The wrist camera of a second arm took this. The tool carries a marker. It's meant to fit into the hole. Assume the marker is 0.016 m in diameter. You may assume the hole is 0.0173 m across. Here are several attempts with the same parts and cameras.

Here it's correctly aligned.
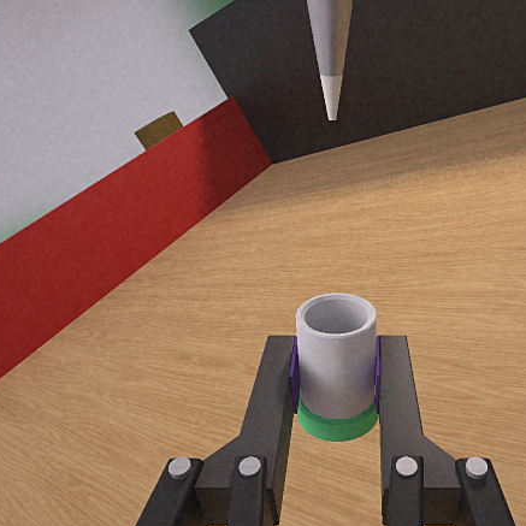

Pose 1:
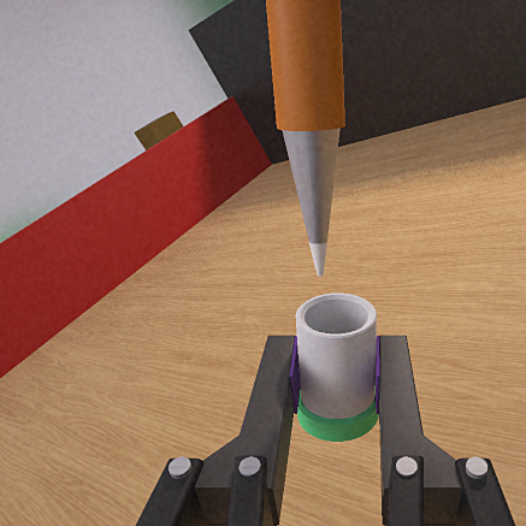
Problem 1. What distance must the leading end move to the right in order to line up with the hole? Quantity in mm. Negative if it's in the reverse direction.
4
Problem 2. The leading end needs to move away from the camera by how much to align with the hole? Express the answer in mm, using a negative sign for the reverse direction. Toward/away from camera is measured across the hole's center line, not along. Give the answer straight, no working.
-3
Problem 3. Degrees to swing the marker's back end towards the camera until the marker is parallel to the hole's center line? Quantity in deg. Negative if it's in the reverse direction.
7
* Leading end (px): (320, 275)

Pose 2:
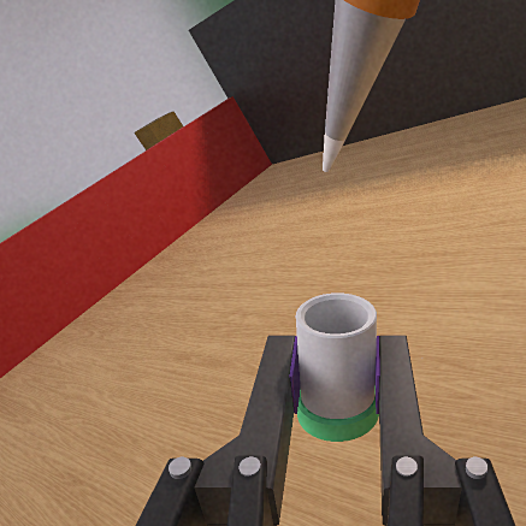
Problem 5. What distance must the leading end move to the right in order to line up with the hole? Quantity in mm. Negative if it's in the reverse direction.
2
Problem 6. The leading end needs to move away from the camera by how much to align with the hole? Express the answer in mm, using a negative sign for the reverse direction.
2
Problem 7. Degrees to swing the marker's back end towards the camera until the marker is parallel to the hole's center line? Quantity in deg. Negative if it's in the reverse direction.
-16
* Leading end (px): (325, 170)

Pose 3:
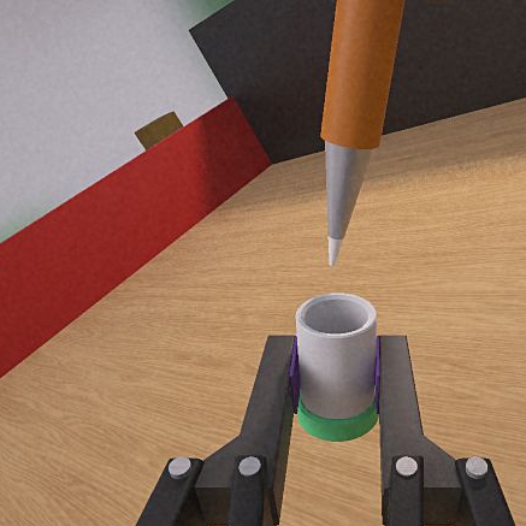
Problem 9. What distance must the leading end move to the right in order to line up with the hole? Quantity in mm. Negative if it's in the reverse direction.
1
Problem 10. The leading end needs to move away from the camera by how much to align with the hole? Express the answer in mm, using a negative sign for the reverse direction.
-23
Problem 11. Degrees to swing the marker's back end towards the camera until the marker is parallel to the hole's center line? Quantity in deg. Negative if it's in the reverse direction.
1
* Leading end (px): (332, 264)

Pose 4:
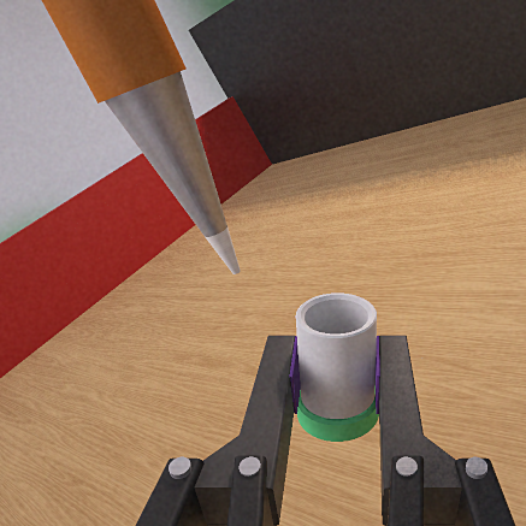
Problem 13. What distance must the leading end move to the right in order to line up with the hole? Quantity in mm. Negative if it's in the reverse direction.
22
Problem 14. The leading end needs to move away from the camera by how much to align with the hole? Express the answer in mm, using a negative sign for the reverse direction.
23
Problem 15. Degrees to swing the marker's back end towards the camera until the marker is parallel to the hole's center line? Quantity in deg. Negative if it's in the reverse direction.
6
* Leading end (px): (236, 272)

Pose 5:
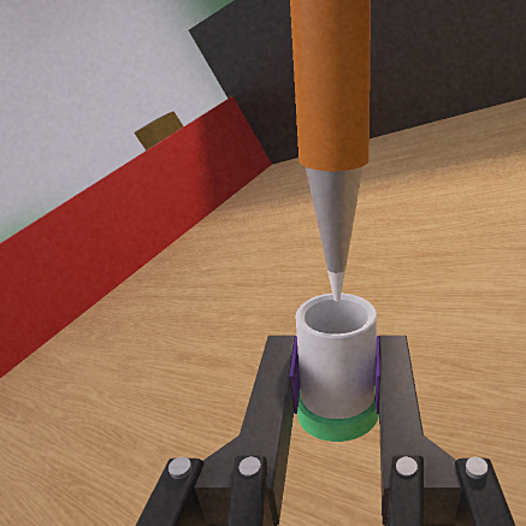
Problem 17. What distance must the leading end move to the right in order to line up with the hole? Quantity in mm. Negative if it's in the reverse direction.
0
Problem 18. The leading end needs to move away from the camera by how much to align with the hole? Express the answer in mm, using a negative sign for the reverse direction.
0
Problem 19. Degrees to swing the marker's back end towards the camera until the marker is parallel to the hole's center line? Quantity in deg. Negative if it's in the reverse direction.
0
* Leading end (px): (337, 299)

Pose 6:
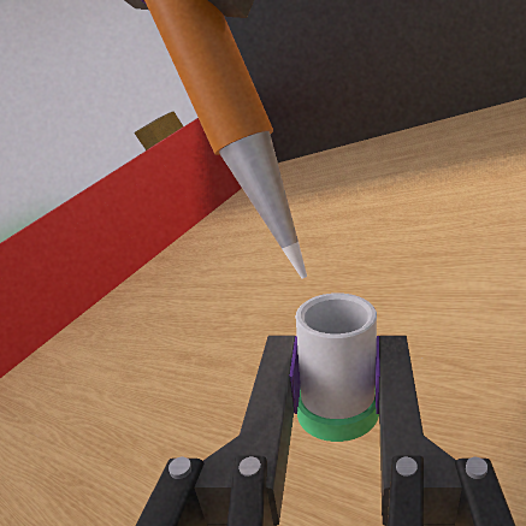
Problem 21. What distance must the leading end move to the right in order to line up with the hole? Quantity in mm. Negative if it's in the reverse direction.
8
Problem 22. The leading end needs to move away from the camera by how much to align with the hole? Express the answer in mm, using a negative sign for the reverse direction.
-5
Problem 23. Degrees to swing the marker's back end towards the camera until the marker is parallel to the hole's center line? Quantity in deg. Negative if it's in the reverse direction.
22
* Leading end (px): (304, 277)

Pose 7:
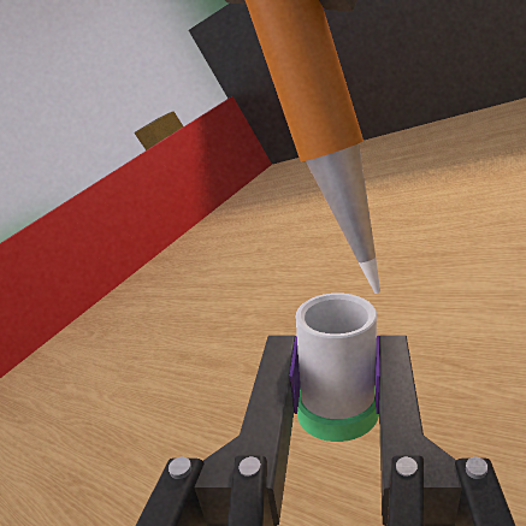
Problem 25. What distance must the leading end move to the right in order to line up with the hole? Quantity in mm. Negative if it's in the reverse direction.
-11
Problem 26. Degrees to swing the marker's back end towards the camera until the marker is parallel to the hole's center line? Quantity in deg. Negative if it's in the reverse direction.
13
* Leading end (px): (377, 292)
